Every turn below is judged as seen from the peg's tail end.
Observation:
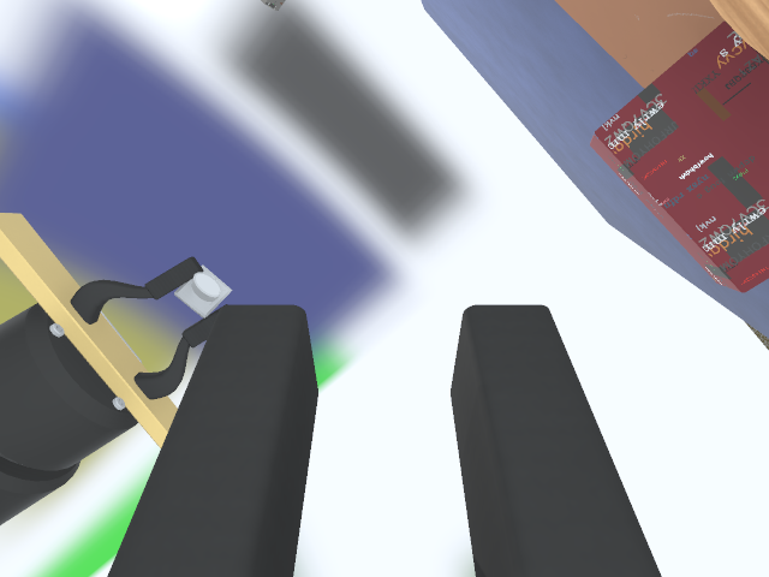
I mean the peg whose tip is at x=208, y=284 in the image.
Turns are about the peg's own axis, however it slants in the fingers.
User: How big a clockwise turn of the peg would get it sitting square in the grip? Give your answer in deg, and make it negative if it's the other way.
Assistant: -14

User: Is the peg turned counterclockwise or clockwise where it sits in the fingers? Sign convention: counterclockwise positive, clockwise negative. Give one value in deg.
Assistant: -14
